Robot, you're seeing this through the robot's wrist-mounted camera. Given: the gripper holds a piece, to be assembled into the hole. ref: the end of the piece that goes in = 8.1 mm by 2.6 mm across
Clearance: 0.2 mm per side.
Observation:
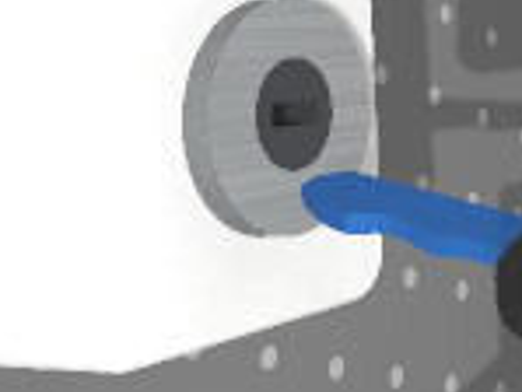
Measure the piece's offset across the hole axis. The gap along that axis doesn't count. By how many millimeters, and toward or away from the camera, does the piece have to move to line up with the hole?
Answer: 6.4 mm away from the camera.

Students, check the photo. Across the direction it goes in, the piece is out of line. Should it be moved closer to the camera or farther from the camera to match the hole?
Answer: Farther

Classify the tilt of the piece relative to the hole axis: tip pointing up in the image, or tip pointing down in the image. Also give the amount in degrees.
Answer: Up, 13.2°

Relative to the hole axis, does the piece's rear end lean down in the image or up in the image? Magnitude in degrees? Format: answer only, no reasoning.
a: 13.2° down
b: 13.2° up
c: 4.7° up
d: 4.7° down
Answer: a

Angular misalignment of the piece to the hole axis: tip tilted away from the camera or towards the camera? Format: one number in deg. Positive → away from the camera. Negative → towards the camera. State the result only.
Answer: -3.0

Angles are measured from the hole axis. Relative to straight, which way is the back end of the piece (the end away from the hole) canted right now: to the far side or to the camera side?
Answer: Far side

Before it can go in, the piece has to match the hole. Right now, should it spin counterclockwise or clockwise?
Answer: clockwise
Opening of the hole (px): [294, 113]
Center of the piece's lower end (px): [308, 190]
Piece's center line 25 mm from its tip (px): [486, 239]
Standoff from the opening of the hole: 8.2 mm
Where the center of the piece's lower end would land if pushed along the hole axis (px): [257, 192]
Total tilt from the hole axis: 13.5°
